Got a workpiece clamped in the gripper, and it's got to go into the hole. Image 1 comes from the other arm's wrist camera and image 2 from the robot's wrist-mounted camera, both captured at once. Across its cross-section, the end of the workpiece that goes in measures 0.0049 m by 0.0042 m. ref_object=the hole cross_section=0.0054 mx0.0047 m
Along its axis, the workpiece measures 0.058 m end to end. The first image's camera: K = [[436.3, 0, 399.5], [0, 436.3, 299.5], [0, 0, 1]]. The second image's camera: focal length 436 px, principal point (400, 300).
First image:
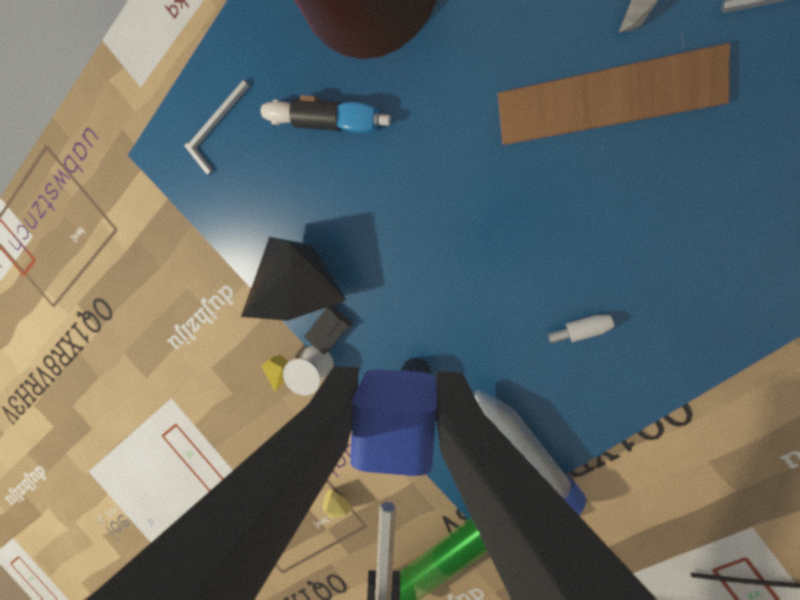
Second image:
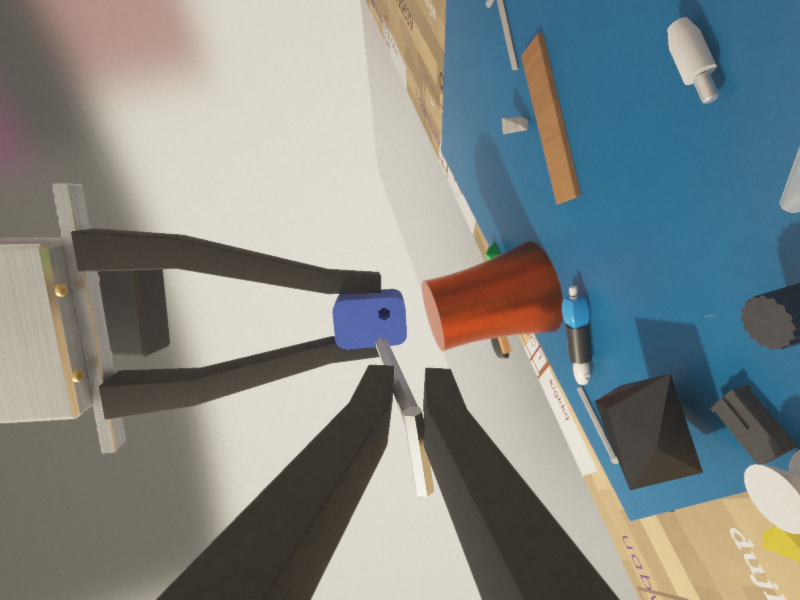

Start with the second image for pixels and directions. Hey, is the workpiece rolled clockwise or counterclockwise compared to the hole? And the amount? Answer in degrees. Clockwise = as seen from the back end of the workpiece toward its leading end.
5° counterclockwise

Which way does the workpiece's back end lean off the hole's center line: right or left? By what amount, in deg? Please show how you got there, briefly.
Leading end at (381, 343)
50 mm back along its center line: (409, 409)
If it were straight, that would be at (383, 411)
The difference has a component of 25.7 px right
At about 4.06 px/mm, that's 25.7 / 4.06 = 6.3 mm
Its back end leans asin(6.3 / 50) = 7° that way, so its leading end points left
Answer: 7° right

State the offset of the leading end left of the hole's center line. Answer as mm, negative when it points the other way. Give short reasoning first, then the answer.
Leading end at (381, 343), hole at (384, 313)
Gap along the axis ≈ 21.6 mm
Pushed straight in, it lands at (381, 325)
Its miss has a component of 3.7 px left
Scale that way ≈ 2.48 px/mm
Offset = 3.7 / 2.48 = 1.5 mm
Answer: 1.5

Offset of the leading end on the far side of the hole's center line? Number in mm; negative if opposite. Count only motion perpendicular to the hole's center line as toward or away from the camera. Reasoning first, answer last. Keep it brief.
The second image: leading end at (381, 343), hole at (384, 313)
The first image: leading end at (387, 506), hole at (408, 435)
Let g be the gap along the axis, d the offset away from the second image's camera, and s the offset to the right in the second image
s ≈ -1.5 mm
In the second image it looks 10.4 mm out along the axis: 0.27 g + 0.96 d + 0.02 s = 10.4
In the first image it looks 20.1 mm out along the axis: 0.9 g - 0.45 s = 20.1
Solving: g = 21.6 mm, d = 4.8 mm
Answer: 4.8
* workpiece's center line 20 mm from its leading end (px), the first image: (385, 560)
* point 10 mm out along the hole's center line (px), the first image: (406, 467)
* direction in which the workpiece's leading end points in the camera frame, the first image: [0.05, -0.96, -0.29]
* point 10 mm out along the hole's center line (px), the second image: (384, 321)
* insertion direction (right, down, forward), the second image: [-0.05, -0.24, 0.97]
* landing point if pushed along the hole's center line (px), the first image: (391, 436)
